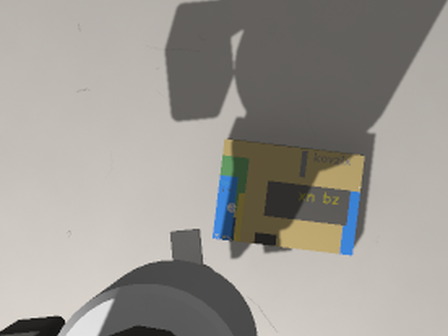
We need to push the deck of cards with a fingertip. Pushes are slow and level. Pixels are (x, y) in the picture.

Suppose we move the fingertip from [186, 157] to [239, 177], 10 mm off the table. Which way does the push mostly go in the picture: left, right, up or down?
right

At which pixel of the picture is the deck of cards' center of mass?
[289, 196]

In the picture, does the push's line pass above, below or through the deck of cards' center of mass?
Through it

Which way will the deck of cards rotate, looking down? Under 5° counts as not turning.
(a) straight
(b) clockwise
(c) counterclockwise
a
